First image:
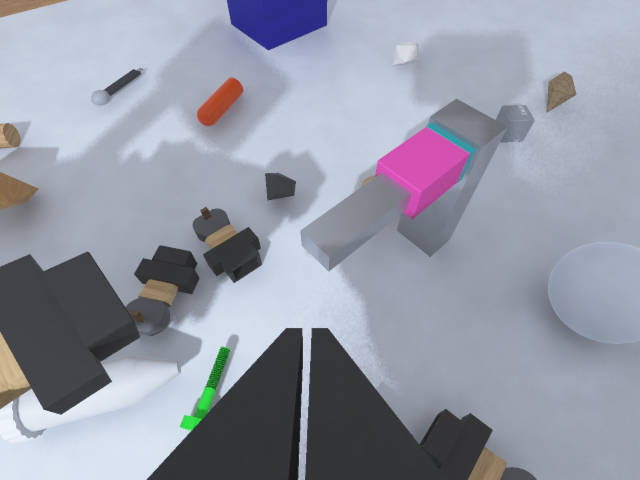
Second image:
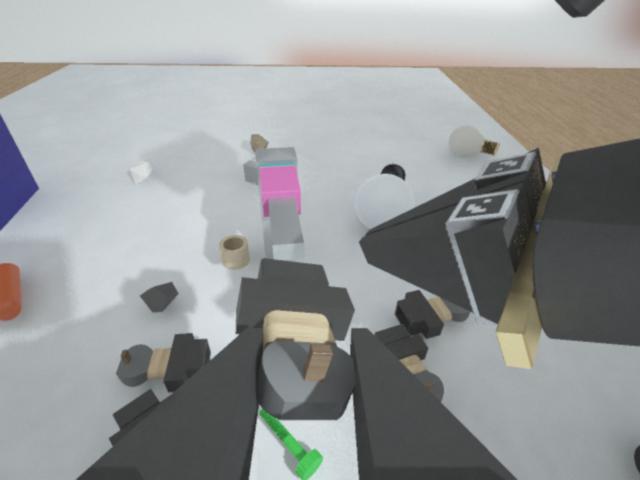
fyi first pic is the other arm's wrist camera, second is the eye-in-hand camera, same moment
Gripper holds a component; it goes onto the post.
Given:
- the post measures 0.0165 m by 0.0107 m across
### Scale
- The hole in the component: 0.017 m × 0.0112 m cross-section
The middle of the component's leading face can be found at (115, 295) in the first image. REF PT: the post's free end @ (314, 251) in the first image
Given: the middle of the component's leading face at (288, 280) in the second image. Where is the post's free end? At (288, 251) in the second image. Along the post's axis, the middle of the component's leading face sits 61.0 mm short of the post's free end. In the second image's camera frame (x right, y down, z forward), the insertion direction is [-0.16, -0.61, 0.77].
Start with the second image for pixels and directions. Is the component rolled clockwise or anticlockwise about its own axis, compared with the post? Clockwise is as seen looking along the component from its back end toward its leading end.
clockwise
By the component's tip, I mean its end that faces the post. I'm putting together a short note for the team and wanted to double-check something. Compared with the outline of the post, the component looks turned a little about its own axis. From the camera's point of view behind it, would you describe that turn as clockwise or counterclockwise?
Clockwise
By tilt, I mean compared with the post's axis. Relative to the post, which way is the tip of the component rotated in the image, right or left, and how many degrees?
Left, 2 degrees
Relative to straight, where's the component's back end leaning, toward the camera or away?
It's leaning toward the camera.
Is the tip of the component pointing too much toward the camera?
No
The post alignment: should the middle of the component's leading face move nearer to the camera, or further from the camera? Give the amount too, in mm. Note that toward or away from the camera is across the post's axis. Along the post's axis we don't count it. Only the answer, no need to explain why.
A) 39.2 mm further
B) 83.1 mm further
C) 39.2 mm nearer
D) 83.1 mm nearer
A
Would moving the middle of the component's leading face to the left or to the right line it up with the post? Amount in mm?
right, 1.7 mm
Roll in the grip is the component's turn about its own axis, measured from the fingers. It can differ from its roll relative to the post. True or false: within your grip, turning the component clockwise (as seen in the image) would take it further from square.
True
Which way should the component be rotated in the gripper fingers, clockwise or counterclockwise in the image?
Counterclockwise
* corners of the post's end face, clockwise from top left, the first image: (300, 230), (329, 257), (328, 271), (301, 245)
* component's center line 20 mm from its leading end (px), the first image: (23, 344)
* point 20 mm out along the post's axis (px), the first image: (274, 281)
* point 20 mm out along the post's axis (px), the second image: (292, 278)
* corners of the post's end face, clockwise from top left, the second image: (272, 245), (304, 242), (304, 258), (273, 260)
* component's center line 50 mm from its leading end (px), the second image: (311, 408)
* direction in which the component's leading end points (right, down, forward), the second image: [-0.17, -0.47, 0.87]
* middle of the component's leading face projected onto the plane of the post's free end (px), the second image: (276, 188)
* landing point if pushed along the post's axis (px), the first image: (303, 174)
